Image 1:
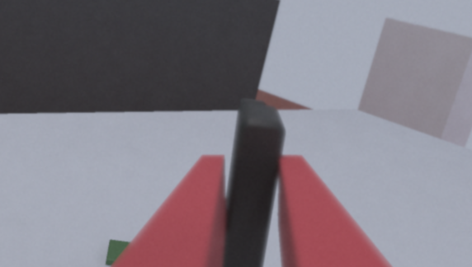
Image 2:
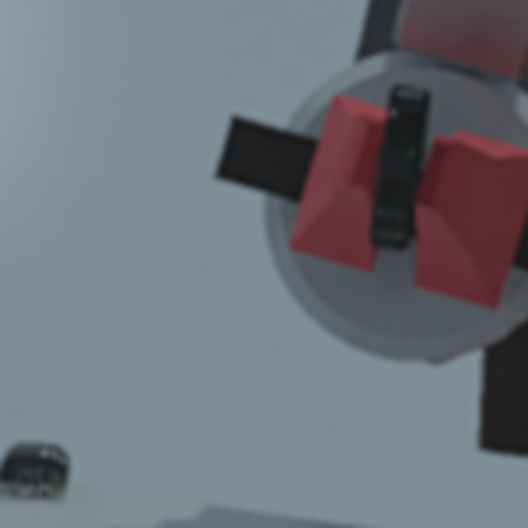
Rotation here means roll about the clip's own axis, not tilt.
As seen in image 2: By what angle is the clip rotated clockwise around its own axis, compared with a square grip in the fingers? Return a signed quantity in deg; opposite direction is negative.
-8.1

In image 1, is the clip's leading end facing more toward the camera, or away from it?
away

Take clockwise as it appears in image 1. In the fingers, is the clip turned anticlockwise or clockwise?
clockwise

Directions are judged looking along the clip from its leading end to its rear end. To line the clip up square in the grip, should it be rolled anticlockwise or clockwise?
clockwise

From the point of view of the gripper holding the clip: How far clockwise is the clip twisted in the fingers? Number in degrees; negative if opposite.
8.1
